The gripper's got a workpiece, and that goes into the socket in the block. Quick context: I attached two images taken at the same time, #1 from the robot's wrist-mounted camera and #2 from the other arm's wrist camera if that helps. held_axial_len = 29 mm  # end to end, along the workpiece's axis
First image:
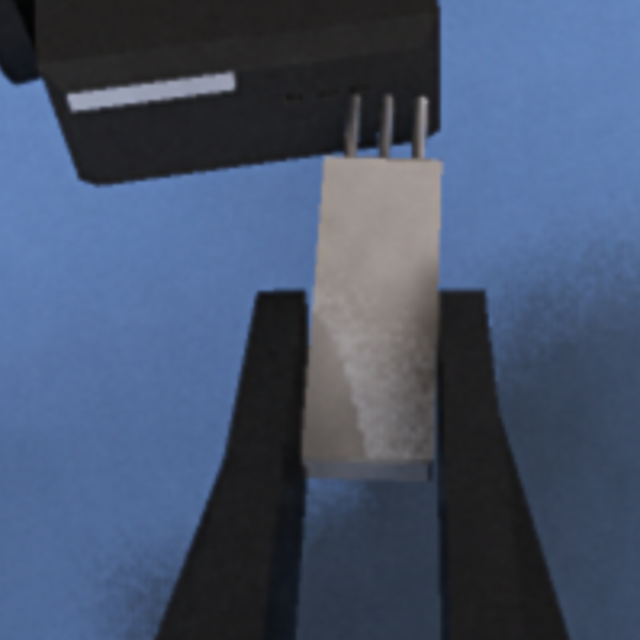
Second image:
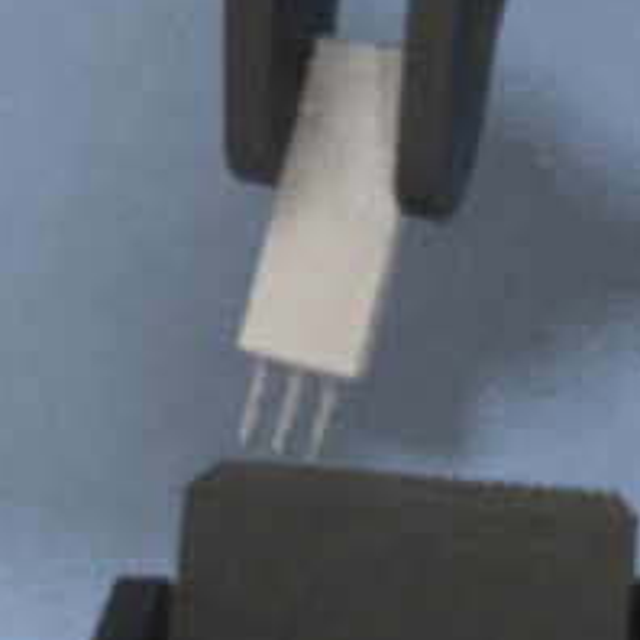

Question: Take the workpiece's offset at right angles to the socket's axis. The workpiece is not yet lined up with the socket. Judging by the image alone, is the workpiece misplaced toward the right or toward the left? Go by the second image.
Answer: Toward the left
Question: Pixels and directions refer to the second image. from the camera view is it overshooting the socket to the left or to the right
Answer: to the left
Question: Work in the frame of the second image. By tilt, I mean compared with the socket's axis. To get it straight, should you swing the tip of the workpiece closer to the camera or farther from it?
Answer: closer
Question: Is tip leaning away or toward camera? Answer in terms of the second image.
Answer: away
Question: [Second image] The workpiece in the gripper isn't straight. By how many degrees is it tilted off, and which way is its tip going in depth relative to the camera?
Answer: 5°, tip away from the camera
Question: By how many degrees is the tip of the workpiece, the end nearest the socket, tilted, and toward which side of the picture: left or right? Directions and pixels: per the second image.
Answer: 9° to the left
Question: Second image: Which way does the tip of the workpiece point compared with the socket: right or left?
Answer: Left
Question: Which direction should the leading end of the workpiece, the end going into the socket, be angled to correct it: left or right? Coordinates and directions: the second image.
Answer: right
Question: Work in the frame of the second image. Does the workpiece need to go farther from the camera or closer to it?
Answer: Closer to the camera, by 1 mm.
